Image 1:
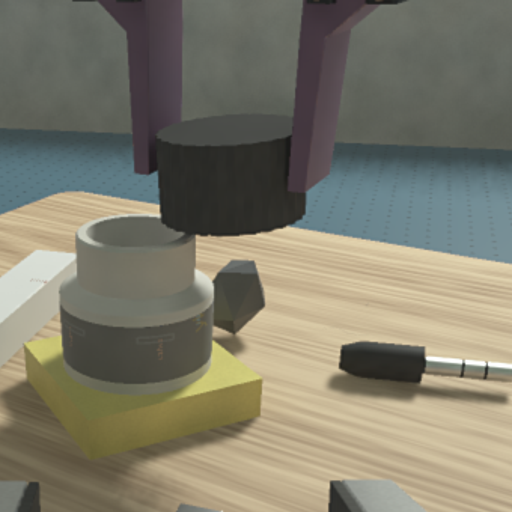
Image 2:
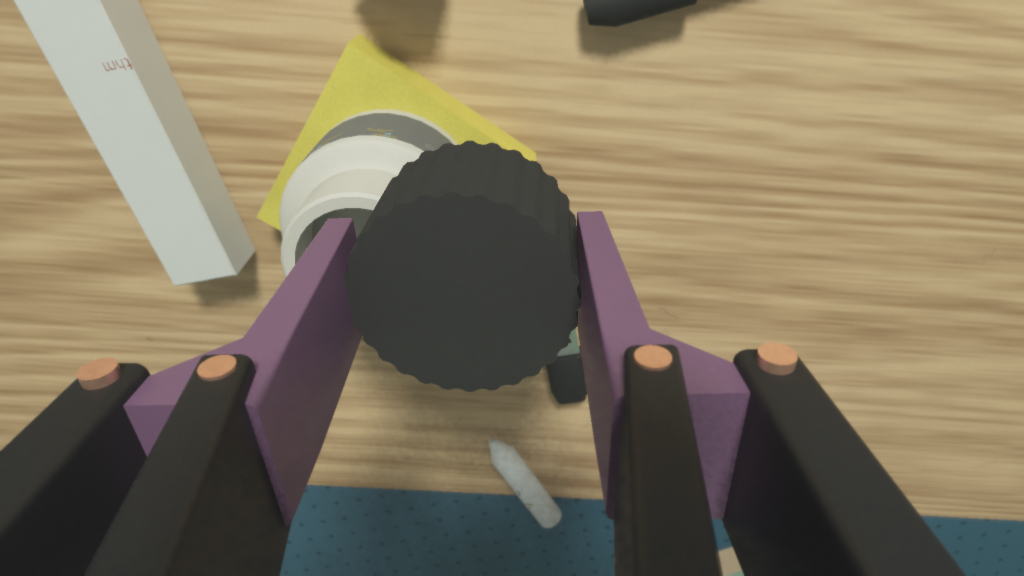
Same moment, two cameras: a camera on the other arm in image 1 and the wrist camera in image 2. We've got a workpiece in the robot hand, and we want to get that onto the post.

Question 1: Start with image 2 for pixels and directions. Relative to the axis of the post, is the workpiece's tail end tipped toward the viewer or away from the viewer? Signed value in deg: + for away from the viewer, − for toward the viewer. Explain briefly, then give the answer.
Leading end at (476, 237)
20 mm back along its center line: (465, 286)
If it were straight, that would be at (471, 284)
The difference has a component of 3.4 px away from the viewer
At about 4.45 px/mm, that's 3.4 / 4.45 = 0.8 mm
Its tail end leans asin(0.8 / 20) = 2° that way, so its leading end points toward the viewer
Answer: 2
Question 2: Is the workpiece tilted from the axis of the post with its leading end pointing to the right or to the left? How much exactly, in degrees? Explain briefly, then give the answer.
Leading end at (476, 237)
20 mm back along its center line: (465, 286)
If it were straight, that would be at (471, 284)
The difference has a component of 4.7 px to the left
At about 5.17 px/mm, that's 4.7 / 5.17 = 0.9 mm
Its tail end leans asin(0.9 / 20) = 3° that way, so its leading end points to the right
Answer: right, 3°
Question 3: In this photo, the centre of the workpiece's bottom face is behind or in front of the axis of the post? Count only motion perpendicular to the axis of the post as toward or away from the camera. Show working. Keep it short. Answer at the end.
Image 2: leading end at (476, 237), post at (361, 268)
Image 1: leading end at (232, 214), post at (135, 230)
Let g be the gap along the axis, d the offset away from image 2's camera, and s the offset to the right in image 2
s ≈ 23.1 mm
In image 2 it looks -15.8 mm out along the axis: 0.53 g + 0.84 d - 0.12 s = -15.8
In image 1 it looks 4.4 mm out along the axis: 0.95 g - 0.2 d - 0.23 s = 4.4
Solving: g = 6.1 mm, d = -19.4 mm
Answer: in front
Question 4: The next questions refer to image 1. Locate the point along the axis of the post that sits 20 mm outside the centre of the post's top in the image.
(134, 166)
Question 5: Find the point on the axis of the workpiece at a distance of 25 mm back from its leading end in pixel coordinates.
(230, 130)
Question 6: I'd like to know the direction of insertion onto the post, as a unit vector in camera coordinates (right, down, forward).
[0.03, 0.87, 0.49]
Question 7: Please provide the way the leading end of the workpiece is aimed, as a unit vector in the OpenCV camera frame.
[0.09, 0.87, 0.48]
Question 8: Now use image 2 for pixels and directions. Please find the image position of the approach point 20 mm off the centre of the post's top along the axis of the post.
(341, 315)
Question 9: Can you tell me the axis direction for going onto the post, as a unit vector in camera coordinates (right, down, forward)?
[0.01, -0.52, 0.85]
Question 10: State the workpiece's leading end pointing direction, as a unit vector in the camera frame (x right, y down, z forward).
[0.06, -0.54, 0.84]
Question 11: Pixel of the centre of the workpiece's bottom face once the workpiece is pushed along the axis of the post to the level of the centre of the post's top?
(478, 226)
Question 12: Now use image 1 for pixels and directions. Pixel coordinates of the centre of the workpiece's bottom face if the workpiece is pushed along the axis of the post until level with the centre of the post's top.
(231, 233)
